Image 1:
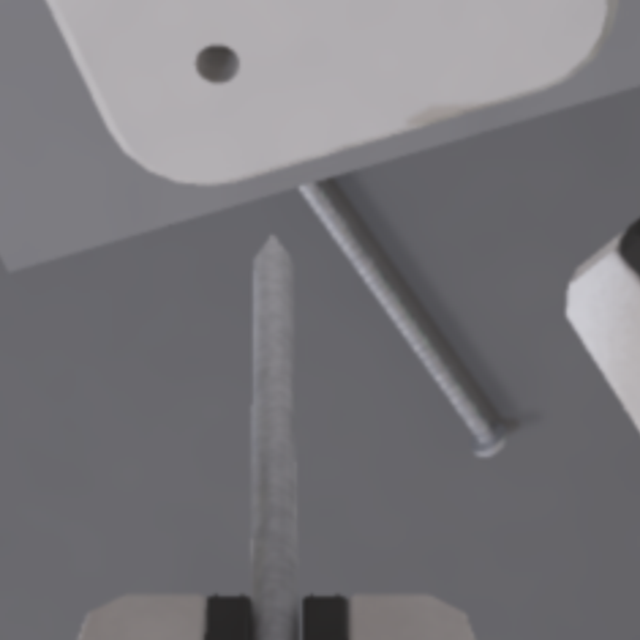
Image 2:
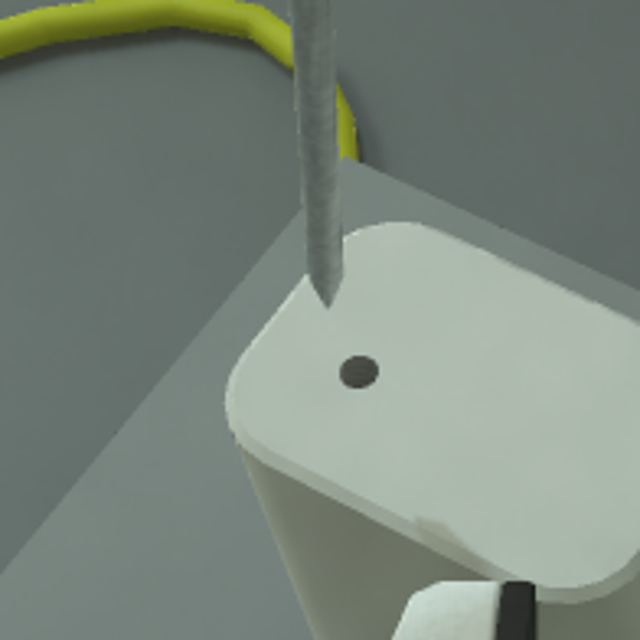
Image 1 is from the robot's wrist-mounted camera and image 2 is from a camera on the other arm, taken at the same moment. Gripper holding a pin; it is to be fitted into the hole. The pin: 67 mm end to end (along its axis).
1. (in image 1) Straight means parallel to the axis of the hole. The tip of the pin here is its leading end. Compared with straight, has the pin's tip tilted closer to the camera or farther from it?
Farther from the camera.
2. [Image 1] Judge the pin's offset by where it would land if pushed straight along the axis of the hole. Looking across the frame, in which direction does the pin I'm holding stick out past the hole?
To the right.
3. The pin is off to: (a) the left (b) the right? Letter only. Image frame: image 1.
b
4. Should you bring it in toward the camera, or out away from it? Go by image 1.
In toward the camera
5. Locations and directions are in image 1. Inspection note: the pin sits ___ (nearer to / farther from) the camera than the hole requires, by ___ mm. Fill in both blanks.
Farther from, 2.7 mm
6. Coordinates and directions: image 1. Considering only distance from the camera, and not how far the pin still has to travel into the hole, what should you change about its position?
Move it closer to the camera
